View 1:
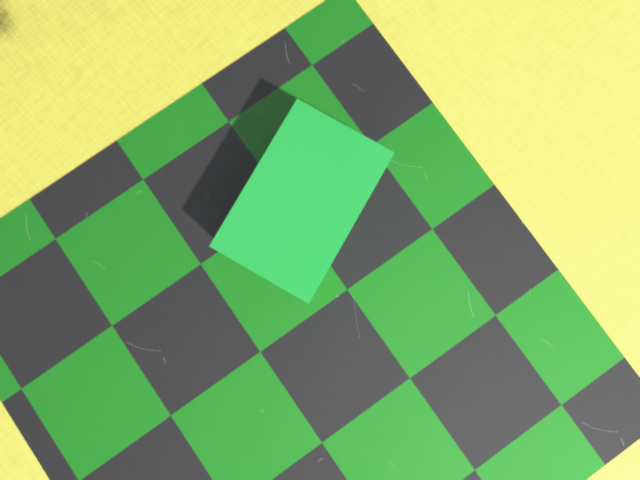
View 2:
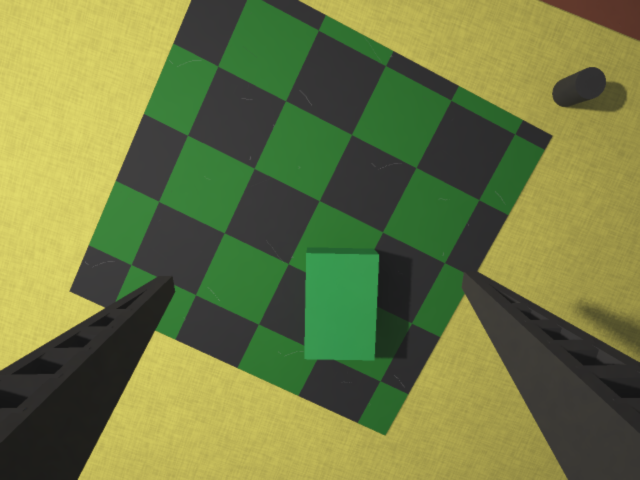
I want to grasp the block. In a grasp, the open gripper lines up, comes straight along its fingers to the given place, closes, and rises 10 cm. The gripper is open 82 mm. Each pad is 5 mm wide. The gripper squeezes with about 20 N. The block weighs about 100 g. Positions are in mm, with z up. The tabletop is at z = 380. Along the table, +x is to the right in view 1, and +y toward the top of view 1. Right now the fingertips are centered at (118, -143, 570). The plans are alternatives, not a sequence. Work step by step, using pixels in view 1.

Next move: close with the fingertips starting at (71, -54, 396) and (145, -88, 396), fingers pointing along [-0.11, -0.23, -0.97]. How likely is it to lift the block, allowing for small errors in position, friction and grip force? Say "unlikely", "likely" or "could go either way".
Open fingertips: (180, 147) and (330, 216)
Their height above the table: 16 mm
Way in: a finger hits the block at (342, 204).
Answer: unlikely

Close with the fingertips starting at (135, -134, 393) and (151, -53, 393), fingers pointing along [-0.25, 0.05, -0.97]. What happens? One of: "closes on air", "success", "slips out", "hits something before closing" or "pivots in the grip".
Open fingertips: (310, 308) and (342, 147)
Their height above the table: 13 mm
Way in: a finger hits the block at (359, 134).
Answer: hits something before closing

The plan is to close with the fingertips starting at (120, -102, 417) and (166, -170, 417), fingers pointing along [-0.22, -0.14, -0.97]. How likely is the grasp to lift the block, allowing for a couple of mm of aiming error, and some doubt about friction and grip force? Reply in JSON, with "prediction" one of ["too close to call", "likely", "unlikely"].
Open fingertips: (274, 240) and (382, 404)
Their height above the table: 37 mm
Way in: clear.
Between the pads: nothing. They close 9 mm short of it.
Answer: {"prediction": "unlikely"}
